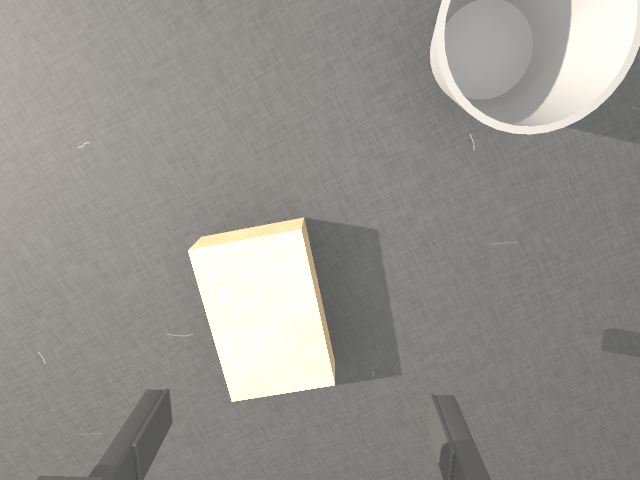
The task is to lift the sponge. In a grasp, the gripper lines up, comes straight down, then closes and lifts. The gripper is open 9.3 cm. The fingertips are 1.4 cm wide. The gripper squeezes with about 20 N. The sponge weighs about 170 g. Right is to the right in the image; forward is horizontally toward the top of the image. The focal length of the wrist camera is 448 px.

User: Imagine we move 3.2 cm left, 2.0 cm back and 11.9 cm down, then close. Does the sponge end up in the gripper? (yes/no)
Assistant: yes

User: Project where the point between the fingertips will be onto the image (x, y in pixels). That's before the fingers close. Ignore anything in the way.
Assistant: [262, 314]
